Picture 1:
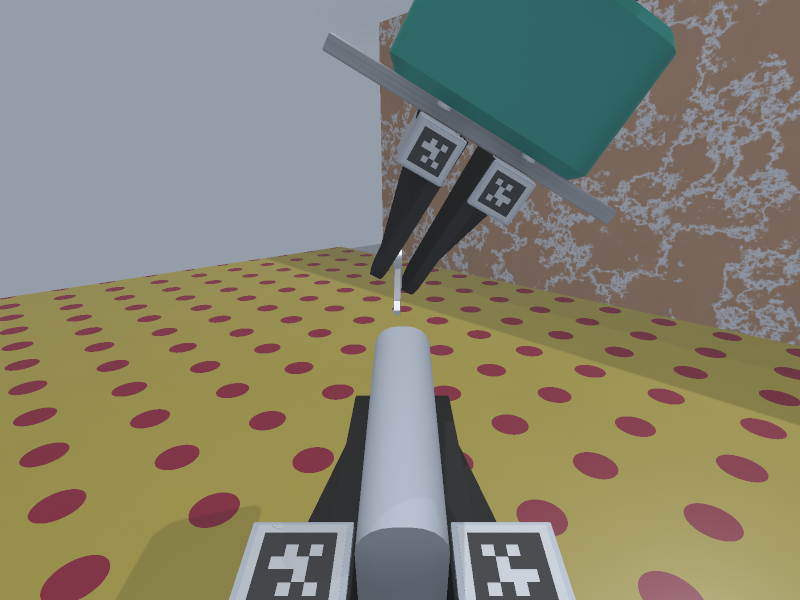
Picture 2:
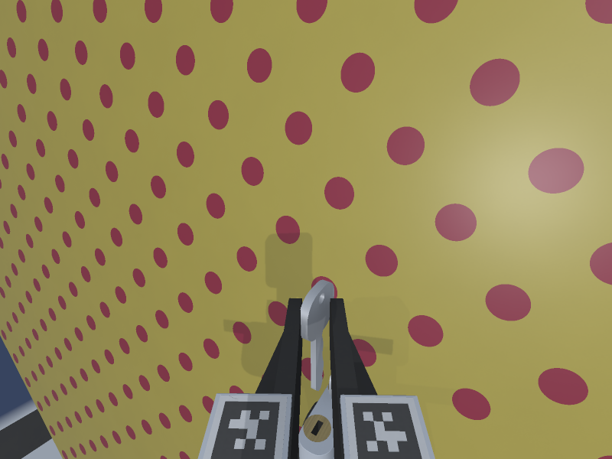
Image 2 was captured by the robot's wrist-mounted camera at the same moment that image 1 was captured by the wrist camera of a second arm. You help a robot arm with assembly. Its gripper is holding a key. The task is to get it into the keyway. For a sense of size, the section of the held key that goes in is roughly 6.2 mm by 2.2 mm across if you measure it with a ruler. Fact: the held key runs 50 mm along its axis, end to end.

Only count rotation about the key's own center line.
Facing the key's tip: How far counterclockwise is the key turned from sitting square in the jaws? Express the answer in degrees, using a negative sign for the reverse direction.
29
